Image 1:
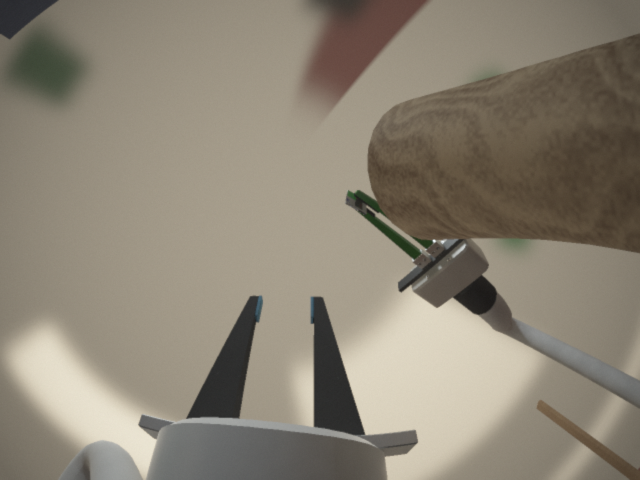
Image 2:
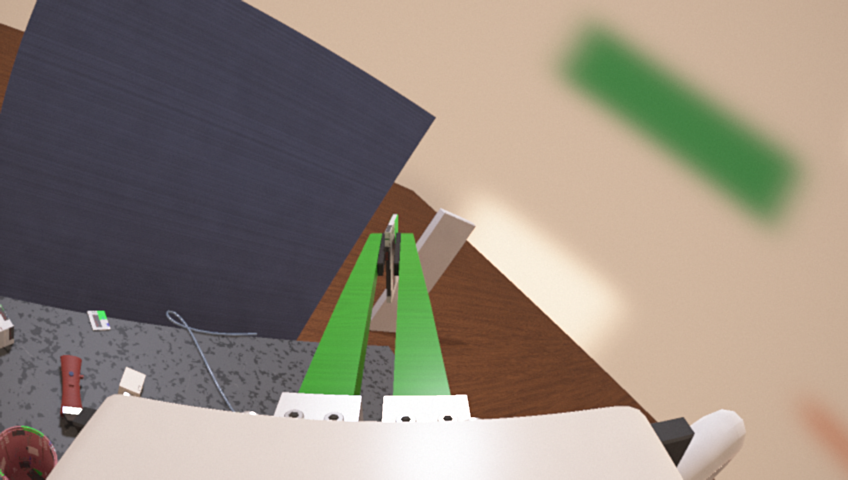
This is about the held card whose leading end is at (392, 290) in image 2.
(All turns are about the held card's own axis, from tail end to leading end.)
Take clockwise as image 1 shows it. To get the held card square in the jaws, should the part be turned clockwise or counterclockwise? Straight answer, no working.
clockwise
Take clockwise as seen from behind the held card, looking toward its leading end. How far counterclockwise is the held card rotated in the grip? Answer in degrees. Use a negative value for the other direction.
-6
